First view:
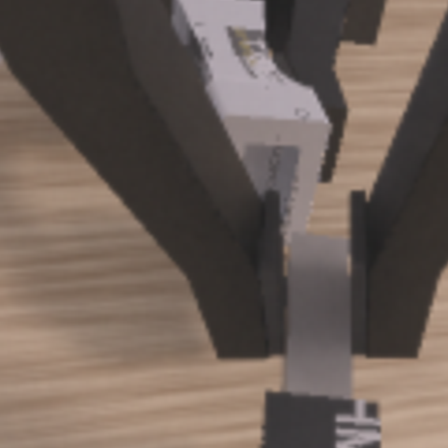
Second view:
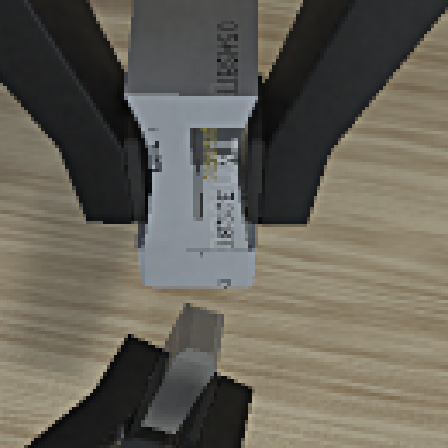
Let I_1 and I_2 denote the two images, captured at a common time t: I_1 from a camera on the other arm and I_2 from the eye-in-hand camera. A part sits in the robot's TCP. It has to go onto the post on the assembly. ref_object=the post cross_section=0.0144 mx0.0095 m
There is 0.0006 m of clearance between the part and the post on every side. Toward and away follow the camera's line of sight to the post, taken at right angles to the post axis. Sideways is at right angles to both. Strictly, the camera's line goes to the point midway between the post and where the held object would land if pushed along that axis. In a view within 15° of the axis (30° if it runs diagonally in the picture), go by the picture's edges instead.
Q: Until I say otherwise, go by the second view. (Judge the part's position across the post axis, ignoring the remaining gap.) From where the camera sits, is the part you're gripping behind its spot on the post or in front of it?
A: Behind

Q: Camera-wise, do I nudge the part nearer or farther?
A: nearer

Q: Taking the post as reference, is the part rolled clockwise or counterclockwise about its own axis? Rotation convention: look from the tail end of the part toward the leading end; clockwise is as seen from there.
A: Counterclockwise

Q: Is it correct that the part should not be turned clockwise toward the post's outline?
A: No

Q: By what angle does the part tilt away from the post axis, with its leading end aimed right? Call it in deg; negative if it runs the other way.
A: 17

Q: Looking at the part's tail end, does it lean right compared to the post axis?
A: No

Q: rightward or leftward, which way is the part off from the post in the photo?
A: leftward
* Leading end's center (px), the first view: (266, 185)
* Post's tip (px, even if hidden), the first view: (315, 265)
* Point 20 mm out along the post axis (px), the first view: (315, 192)
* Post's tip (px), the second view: (203, 330)
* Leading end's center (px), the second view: (199, 234)
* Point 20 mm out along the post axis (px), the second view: (232, 278)
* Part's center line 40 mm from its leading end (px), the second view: (194, 43)
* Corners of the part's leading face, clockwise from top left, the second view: (148, 183), (253, 184), (253, 289), (140, 287)
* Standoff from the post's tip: 25 mm
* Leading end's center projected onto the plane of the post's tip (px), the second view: (166, 306)
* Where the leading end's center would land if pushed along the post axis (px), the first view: (261, 276)
